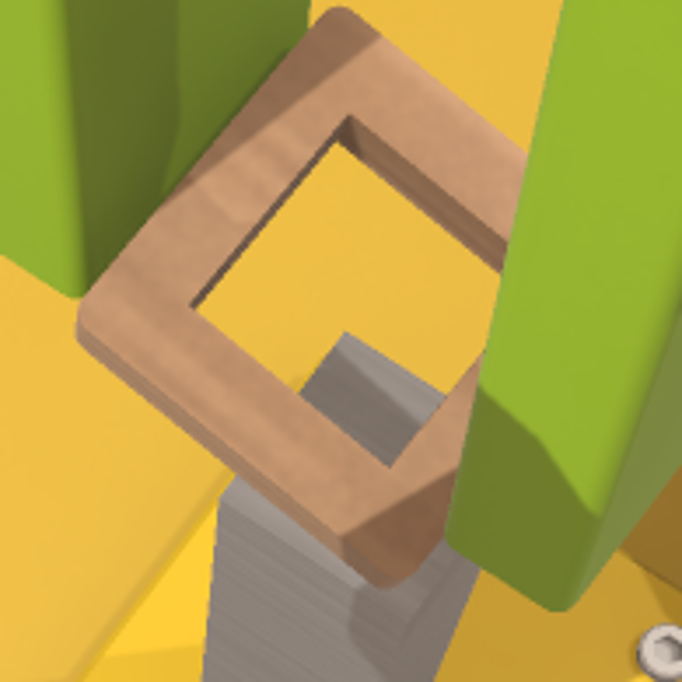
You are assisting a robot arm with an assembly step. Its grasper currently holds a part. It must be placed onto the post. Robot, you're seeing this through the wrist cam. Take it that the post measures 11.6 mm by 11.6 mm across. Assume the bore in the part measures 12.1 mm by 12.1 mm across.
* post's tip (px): (375, 473)
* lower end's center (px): (355, 311)
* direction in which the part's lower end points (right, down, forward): [-0.07, 0.09, 0.99]
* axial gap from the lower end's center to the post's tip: 7.8 mm
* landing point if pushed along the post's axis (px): (341, 379)
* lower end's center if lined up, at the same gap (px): (392, 412)
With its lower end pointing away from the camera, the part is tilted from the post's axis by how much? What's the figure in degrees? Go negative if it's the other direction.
11.2
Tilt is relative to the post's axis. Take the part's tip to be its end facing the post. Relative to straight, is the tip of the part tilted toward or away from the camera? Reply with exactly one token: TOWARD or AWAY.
AWAY
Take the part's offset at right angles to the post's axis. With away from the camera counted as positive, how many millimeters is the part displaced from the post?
4.8 mm
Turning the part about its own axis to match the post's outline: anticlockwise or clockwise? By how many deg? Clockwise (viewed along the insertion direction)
3.3° anticlockwise
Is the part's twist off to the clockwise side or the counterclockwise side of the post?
clockwise
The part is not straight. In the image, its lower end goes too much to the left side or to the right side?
left
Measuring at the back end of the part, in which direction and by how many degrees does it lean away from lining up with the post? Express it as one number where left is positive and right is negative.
-5.9°
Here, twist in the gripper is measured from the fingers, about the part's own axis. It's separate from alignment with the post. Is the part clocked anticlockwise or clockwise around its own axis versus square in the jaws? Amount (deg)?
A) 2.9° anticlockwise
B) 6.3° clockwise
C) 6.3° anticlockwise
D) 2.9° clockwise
D
